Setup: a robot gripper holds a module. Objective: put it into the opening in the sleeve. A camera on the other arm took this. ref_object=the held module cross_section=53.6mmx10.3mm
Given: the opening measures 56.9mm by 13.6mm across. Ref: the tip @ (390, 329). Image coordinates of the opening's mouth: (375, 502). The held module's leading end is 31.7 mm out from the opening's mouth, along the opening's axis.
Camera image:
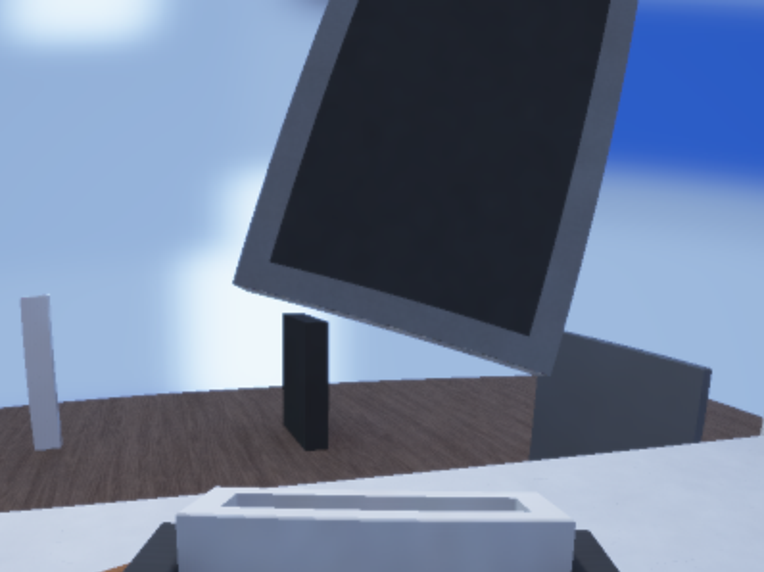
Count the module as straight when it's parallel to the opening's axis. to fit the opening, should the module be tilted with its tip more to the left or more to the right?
right

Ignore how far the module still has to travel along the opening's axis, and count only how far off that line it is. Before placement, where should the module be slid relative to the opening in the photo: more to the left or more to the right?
It should be slid more to the left.

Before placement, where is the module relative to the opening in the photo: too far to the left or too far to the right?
It's too far to the right.

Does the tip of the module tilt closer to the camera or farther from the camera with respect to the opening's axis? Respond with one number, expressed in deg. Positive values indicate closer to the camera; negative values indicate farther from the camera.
-0.7

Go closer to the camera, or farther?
Farther.

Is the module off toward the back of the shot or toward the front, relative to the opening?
Toward the front

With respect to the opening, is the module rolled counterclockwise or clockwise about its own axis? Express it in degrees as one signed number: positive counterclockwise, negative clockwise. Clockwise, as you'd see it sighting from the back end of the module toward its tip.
-3.0

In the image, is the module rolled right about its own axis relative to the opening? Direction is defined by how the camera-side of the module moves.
no

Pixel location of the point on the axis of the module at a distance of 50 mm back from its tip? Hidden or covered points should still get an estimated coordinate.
(467, 69)

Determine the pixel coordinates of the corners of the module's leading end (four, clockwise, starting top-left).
(231, 284), (550, 376), (537, 376), (247, 292)

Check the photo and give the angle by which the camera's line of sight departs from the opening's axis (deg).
78.4°

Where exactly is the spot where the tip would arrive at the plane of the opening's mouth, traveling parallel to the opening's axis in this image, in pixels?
(387, 516)

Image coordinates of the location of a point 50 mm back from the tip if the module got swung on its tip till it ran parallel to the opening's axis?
(391, 60)

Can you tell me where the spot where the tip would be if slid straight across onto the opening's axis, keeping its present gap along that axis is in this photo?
(378, 333)
